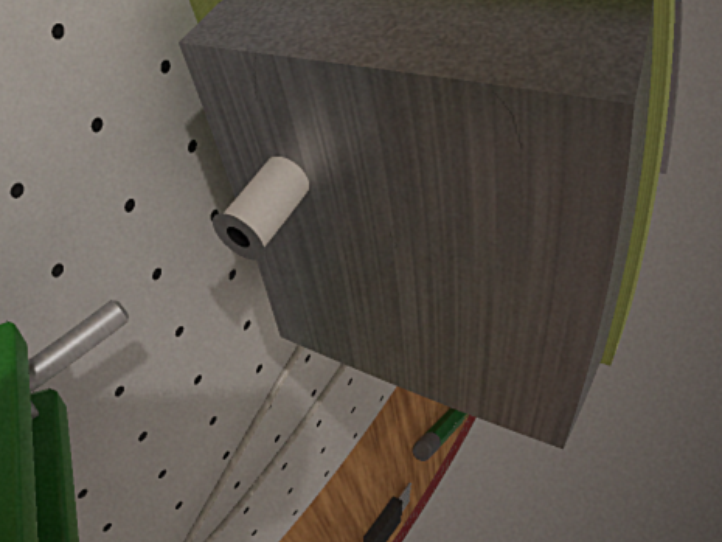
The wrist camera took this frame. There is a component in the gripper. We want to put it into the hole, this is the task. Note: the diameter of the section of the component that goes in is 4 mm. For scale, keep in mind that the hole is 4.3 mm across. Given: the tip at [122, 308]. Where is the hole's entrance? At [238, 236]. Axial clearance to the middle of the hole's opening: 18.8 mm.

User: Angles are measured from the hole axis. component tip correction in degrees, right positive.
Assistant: -9

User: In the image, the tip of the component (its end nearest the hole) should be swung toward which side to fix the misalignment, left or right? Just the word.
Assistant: left

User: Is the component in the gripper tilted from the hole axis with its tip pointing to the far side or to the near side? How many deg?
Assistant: 9 degrees to the near side

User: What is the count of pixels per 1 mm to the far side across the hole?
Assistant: 3.2

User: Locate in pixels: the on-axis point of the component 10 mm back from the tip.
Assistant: [64, 351]

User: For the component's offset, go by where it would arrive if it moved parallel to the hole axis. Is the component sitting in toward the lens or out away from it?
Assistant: out
